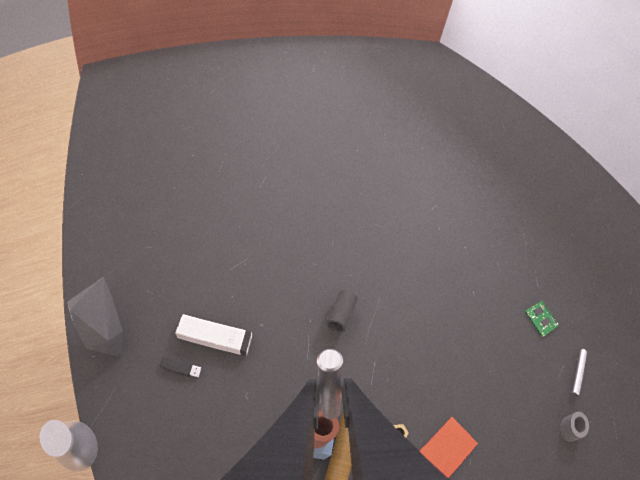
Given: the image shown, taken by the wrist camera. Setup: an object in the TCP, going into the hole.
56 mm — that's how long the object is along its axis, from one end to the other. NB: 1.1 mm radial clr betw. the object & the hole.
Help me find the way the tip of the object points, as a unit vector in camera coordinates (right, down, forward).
[0.03, 0.73, 0.68]
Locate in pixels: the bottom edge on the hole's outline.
[322, 435]
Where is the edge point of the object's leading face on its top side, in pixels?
[330, 404]
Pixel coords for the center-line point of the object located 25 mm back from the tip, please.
[330, 391]
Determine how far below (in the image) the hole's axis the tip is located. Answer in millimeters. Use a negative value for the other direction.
-2.1
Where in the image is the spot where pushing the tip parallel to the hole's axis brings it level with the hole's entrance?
[321, 422]
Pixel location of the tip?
[331, 411]
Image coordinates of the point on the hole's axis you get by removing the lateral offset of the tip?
[332, 415]
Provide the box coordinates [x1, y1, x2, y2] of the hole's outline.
[312, 416, 333, 435]
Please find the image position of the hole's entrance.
[322, 426]
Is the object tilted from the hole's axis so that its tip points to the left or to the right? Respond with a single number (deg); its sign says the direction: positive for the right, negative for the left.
+11
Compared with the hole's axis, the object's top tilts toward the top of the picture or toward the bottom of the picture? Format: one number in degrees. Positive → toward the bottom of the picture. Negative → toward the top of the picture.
-6
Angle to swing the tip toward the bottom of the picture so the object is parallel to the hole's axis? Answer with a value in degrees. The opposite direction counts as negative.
-6
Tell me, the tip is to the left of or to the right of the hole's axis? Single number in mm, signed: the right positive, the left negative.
-0.6
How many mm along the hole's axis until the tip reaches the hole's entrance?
Hard to tell when looking along the axis: about 11 to 33 mm. A side view would help.
